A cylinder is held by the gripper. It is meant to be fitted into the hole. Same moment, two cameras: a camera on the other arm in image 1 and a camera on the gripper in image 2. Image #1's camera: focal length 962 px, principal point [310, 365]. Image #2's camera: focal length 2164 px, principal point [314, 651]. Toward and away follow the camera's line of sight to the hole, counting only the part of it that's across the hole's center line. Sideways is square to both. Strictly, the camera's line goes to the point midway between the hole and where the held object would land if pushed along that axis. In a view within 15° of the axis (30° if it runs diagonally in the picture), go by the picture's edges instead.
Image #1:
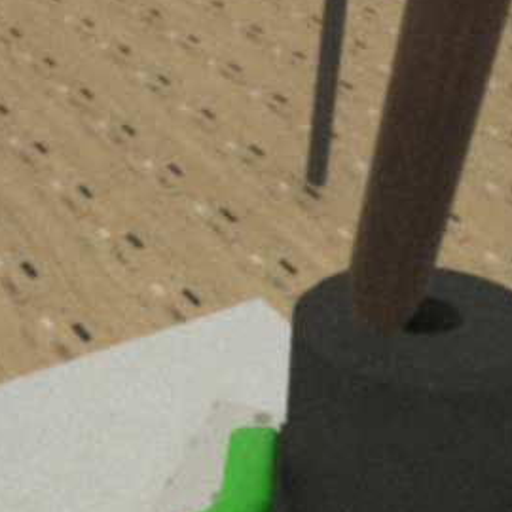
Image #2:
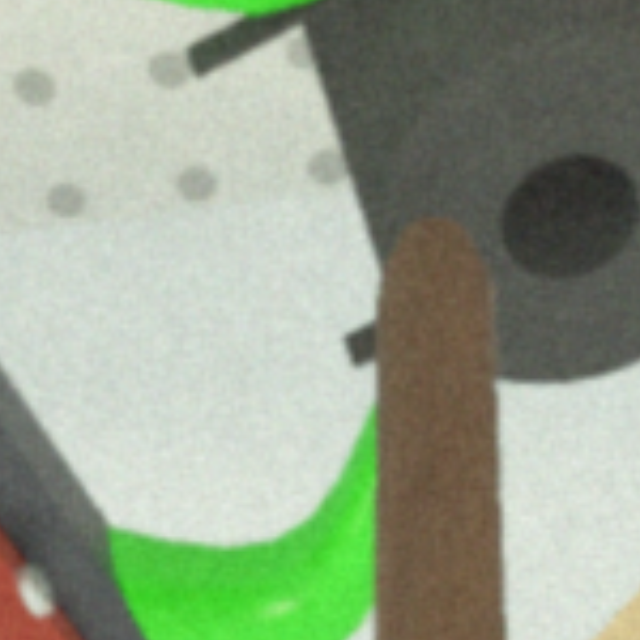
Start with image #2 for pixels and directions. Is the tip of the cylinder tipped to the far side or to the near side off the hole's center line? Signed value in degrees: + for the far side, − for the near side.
-6

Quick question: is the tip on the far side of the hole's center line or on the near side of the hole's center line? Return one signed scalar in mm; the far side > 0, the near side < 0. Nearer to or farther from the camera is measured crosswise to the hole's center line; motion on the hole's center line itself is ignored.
-5.4

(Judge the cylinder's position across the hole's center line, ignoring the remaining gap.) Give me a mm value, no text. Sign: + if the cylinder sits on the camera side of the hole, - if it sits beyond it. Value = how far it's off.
5.4

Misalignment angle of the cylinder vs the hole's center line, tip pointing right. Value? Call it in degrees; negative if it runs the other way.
13

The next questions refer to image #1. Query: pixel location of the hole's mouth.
[417, 313]

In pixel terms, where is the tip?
[378, 318]

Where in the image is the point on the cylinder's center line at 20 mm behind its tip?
[417, 162]

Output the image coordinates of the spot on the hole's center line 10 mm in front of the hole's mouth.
[427, 237]

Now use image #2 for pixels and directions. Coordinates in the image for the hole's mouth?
[570, 217]

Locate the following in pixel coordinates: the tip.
[434, 245]

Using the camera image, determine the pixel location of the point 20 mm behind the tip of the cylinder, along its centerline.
[437, 430]

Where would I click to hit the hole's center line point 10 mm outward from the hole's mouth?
[600, 284]

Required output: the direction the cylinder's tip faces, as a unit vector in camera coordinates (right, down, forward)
[0.03, -0.78, 0.62]

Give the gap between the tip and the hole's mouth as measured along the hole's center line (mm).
4.0

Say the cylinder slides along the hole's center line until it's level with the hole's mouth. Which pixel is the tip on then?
[425, 218]

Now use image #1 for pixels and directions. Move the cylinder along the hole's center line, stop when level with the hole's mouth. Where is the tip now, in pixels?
[374, 350]

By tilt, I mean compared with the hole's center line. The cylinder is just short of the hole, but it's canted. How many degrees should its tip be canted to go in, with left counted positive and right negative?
-6°
